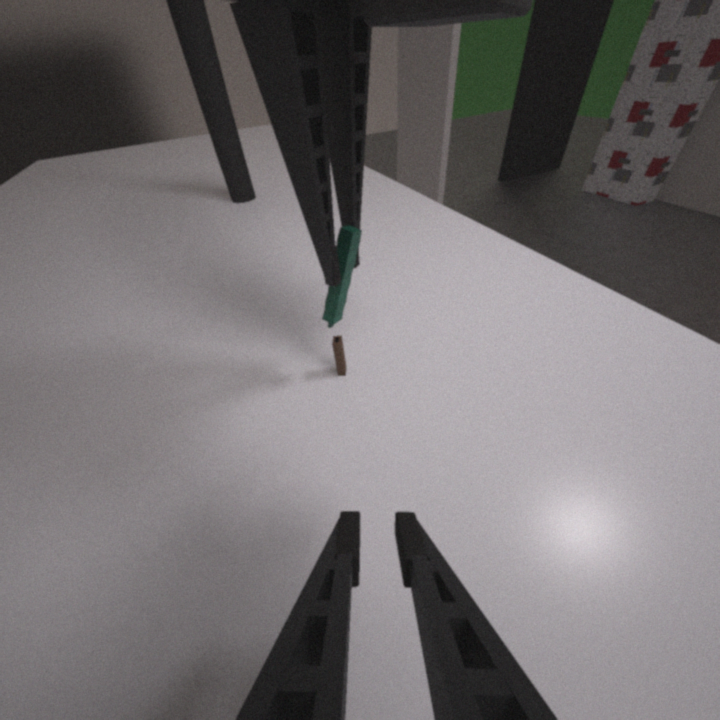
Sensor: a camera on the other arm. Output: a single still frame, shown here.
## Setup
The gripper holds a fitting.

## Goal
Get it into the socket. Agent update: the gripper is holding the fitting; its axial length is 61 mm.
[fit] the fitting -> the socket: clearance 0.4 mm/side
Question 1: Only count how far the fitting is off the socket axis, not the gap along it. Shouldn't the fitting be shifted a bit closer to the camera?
No
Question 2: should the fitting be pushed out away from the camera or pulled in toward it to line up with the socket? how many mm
pushed out away from the camera, 2.2 mm
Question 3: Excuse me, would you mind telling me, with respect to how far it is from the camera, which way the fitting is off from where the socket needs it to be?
Too near the camera
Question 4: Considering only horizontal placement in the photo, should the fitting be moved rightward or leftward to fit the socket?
It should be moved rightward.
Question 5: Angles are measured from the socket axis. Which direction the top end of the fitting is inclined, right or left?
It is inclined to the right.
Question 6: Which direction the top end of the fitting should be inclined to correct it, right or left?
It should be inclined to the left.
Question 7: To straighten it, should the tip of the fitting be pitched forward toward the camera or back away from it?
The tip should be pitched back away from the camera.
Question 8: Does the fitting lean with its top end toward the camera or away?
away
